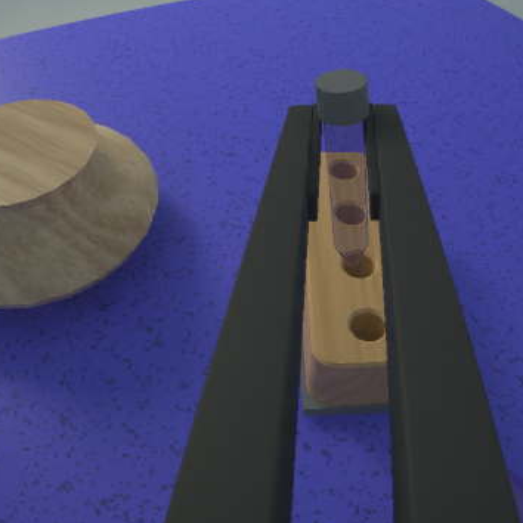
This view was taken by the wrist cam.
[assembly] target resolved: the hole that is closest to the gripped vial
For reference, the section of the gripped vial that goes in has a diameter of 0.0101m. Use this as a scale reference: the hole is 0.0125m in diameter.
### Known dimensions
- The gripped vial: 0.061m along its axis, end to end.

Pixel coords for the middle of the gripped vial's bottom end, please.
(352, 264)
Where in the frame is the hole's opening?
(368, 324)
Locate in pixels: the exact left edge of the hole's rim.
(350, 321)
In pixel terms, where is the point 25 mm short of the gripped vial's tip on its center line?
(348, 200)
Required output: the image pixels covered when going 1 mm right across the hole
2.9
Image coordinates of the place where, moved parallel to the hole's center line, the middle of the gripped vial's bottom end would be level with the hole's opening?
(340, 326)
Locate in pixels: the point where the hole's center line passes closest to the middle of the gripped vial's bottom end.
(383, 262)
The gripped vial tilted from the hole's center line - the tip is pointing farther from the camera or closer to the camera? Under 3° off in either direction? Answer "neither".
neither
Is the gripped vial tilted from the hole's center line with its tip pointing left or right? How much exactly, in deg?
9.4° right
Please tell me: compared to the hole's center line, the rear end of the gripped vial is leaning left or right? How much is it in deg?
9.4° left
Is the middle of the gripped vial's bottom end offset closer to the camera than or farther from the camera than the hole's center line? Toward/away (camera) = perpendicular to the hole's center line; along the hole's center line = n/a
closer
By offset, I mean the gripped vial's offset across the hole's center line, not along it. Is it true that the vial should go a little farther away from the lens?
Yes
